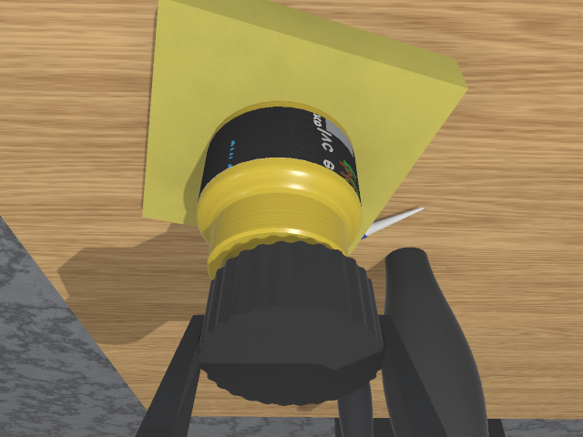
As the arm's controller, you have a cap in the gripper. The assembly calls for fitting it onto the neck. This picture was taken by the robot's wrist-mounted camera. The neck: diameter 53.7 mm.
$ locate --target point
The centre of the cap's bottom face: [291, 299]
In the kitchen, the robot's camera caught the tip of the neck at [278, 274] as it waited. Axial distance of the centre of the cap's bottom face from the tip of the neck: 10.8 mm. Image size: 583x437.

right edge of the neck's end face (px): [346, 275]
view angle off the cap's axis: 52°
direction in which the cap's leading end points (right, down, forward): [0.00, -0.66, 0.75]
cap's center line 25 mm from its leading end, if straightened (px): [291, 367]
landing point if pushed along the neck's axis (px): [291, 274]
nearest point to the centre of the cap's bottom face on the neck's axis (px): [277, 299]
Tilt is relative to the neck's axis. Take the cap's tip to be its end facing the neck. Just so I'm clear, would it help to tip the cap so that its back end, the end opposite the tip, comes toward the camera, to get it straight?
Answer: No
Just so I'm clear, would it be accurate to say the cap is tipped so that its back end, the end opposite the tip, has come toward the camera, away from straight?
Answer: Yes
